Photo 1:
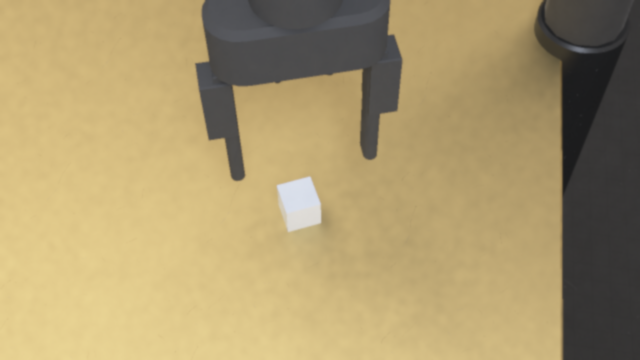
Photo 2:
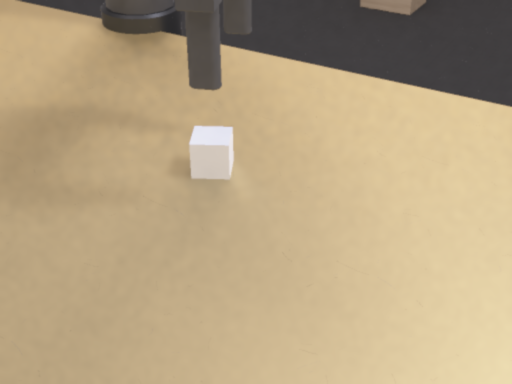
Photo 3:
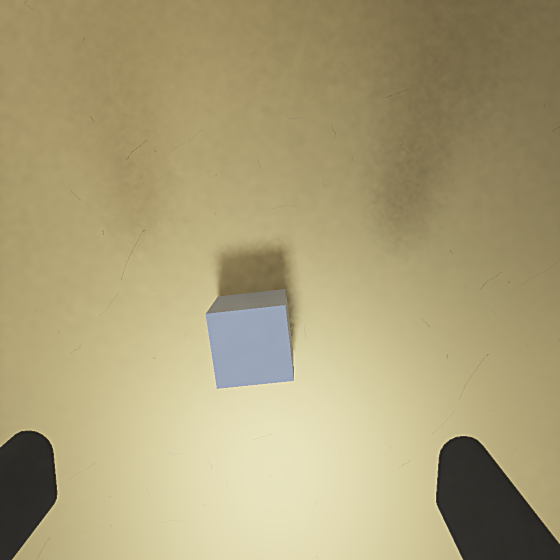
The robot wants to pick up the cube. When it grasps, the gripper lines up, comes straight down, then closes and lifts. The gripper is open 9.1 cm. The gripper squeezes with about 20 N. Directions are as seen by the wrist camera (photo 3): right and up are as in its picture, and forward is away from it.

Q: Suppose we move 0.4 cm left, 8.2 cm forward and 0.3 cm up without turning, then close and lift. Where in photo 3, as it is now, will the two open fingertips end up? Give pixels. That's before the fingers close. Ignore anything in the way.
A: (143, 381) and (359, 384)

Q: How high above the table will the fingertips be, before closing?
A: 0.9 cm

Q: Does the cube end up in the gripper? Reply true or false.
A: false
